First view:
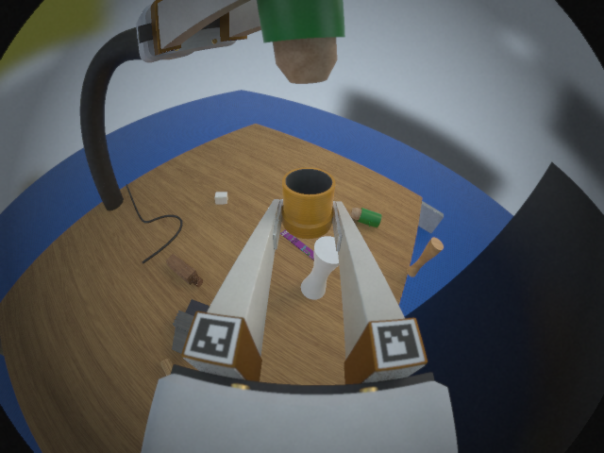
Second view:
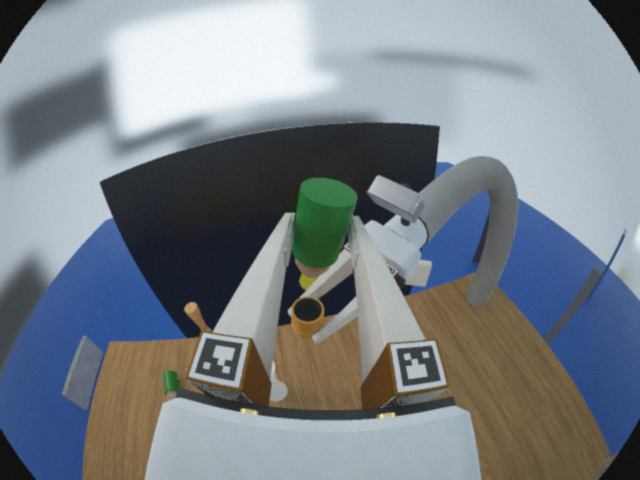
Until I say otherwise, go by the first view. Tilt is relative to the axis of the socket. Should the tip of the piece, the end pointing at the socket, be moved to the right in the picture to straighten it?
No

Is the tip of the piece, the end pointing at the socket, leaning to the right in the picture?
Yes

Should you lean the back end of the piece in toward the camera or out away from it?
away

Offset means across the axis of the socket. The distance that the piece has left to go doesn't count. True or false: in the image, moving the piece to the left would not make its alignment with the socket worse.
False

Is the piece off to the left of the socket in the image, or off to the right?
It's off to the left.

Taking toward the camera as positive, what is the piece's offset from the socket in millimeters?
2.2 mm

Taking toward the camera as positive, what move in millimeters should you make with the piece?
-2.2 mm

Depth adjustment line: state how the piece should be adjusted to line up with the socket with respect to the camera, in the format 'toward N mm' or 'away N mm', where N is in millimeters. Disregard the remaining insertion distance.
away 2.2 mm
